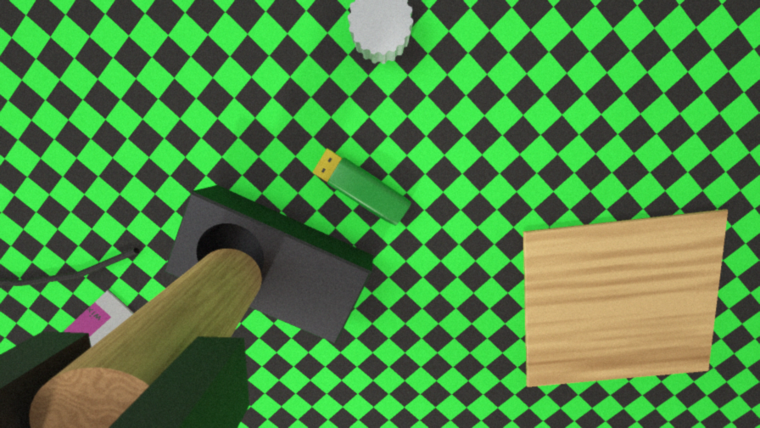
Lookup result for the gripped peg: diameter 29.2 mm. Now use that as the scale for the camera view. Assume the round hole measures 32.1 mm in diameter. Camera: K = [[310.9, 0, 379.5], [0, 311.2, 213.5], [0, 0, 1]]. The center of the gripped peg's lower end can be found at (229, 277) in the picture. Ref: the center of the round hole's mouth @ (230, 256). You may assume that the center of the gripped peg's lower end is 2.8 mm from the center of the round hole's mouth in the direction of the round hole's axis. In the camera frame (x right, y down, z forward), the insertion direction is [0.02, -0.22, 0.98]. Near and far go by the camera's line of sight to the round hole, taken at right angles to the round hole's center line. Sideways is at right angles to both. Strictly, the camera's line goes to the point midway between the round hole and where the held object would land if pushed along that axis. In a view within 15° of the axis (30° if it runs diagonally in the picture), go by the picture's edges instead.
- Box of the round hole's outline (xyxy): [196, 223, 263, 287]
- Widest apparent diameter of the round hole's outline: 70 px
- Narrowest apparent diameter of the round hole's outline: 61 px
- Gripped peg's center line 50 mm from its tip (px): (170, 344)
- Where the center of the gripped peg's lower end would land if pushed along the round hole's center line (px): (232, 275)
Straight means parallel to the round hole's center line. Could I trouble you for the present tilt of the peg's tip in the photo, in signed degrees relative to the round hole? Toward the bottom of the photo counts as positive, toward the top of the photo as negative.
-4°
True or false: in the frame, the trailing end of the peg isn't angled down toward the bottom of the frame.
False
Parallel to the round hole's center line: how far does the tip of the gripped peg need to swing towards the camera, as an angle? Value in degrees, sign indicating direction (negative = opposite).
5
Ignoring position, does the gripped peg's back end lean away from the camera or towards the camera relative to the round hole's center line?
Towards
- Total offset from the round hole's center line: 10 mm
